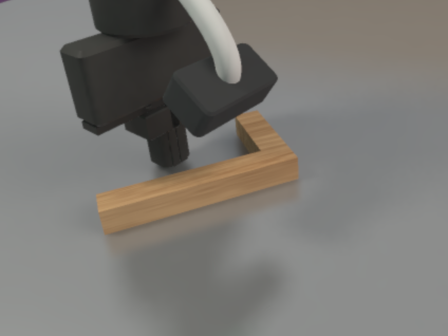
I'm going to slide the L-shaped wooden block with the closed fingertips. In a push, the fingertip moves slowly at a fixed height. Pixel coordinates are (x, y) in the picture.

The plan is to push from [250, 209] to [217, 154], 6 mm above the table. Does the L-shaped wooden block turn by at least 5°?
Yes.
